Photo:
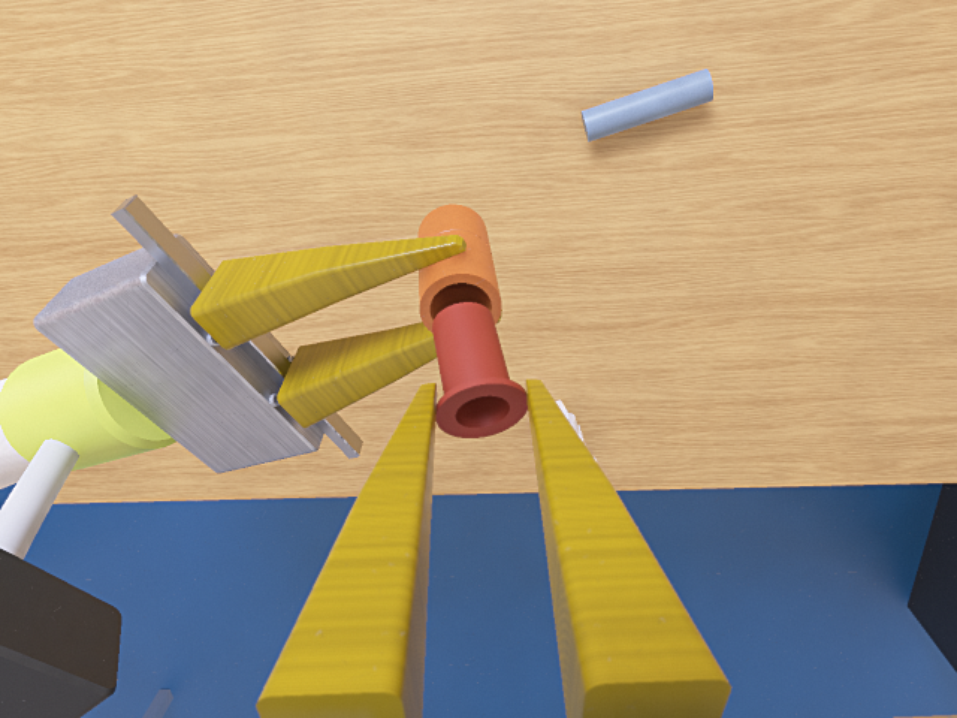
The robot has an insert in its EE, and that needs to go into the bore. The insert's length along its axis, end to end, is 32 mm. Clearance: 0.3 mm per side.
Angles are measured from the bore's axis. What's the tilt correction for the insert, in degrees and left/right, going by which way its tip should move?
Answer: 5° right
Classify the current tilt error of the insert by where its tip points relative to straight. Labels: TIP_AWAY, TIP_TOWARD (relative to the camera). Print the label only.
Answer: TIP_TOWARD
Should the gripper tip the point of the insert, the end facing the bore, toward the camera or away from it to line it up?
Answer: Away from it
